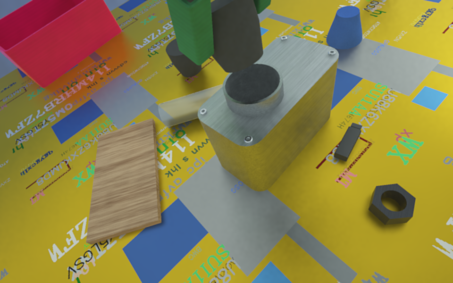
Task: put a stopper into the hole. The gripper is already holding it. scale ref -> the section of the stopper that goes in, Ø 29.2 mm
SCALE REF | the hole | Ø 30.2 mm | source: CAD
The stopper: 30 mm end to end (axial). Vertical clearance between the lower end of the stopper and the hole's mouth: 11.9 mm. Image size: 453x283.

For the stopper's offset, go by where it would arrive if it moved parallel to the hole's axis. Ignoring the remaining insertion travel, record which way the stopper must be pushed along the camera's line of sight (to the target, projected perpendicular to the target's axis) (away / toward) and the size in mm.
Toward, 4 mm

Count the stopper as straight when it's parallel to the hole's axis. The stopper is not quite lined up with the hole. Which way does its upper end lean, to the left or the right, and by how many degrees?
To the left, 12°

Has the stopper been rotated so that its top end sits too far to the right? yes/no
no

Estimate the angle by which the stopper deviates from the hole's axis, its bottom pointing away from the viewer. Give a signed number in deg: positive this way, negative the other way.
-17

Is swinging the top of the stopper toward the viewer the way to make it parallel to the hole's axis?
Yes

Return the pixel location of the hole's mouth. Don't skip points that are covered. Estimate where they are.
x=251, y=81

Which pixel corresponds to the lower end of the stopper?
x=243, y=60

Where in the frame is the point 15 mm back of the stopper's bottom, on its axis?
x=231, y=33

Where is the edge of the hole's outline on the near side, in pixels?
x=255, y=101

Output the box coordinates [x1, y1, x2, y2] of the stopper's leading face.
[224, 49, 263, 72]

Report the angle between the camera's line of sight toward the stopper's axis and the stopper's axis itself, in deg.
71 degrees

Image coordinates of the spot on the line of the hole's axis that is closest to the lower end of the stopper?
x=248, y=64

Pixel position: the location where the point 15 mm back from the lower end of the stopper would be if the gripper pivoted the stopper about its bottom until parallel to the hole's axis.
x=237, y=34

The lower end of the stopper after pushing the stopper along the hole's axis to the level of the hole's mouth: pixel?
x=247, y=78

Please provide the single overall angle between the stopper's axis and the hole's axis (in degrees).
20 degrees
